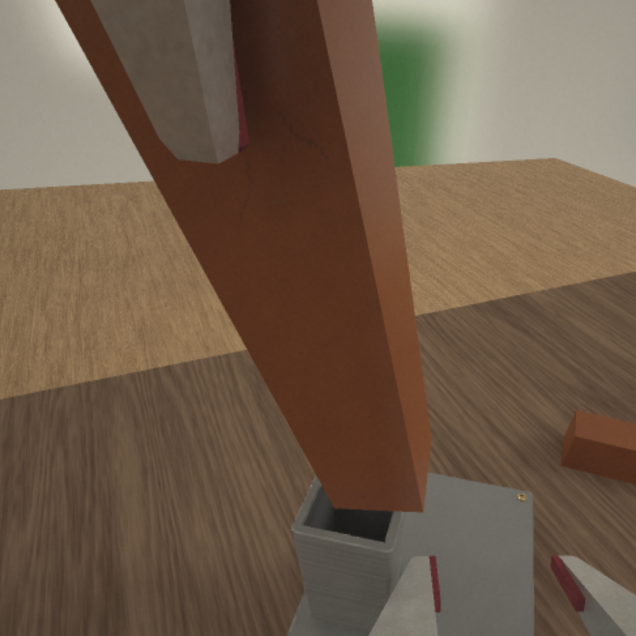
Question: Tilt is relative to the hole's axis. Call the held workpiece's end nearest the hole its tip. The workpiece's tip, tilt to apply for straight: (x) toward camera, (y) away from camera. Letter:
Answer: x
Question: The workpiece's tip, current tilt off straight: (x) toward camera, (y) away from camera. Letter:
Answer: y
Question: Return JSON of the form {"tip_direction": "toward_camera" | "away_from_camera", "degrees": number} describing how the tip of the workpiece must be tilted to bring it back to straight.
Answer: {"tip_direction": "toward_camera", "degrees": 8}
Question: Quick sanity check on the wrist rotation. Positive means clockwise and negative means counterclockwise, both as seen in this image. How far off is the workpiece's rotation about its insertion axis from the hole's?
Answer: -4°
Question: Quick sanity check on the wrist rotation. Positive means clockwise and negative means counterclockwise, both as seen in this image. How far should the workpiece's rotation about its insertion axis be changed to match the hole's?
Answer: 4°
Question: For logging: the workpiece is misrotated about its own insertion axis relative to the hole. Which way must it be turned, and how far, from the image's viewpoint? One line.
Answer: clockwise 4 degrees
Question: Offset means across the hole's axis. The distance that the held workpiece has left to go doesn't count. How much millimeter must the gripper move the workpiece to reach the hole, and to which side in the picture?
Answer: 7.9 mm to the left
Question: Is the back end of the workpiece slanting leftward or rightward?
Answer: It slants leftward.
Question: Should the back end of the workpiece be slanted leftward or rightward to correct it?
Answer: It should be slanted rightward.
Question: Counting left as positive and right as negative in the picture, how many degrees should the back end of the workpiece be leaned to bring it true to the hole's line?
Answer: -12°
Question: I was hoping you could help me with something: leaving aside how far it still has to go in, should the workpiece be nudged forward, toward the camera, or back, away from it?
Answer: back
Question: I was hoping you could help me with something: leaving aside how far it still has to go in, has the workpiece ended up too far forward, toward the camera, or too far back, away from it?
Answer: forward
